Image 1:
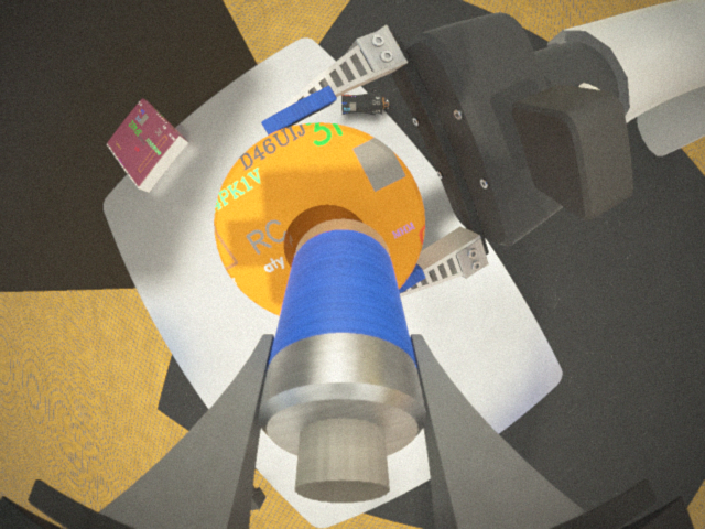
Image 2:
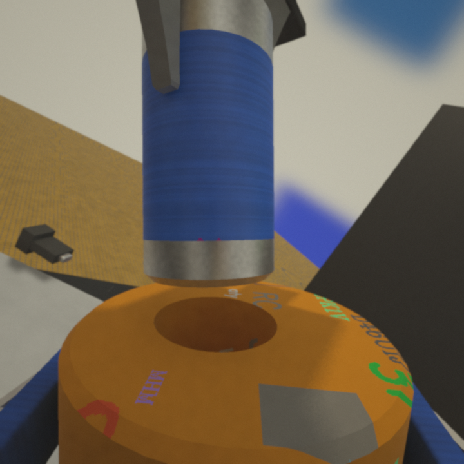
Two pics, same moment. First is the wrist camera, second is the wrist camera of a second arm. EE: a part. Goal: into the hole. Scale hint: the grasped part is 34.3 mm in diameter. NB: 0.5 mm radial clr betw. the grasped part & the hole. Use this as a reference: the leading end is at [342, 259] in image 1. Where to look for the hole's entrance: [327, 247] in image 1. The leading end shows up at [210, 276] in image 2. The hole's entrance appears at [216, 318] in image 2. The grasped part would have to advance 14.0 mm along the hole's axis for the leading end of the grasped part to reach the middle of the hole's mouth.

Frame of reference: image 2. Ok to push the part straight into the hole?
Not yet. Tilt the part's tail end 4° right and 7° to the near side, pivoting on its leading end. Shift the part 2.5 mm right and 4.6 mm to the far side. Then guide it straight in.
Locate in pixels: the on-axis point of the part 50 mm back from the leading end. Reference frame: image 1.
[342, 371]
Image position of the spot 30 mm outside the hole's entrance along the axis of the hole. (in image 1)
[329, 282]
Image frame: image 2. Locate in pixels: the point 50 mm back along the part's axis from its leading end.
[208, 90]
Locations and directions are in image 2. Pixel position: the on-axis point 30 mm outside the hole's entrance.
[223, 216]
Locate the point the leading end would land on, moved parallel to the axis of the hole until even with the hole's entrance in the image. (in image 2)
[207, 325]
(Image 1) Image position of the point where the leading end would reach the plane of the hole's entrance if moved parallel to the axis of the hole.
[339, 245]
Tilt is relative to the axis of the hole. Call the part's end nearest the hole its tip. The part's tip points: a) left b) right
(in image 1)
b
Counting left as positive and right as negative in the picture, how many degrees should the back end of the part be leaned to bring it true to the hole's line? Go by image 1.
-4°
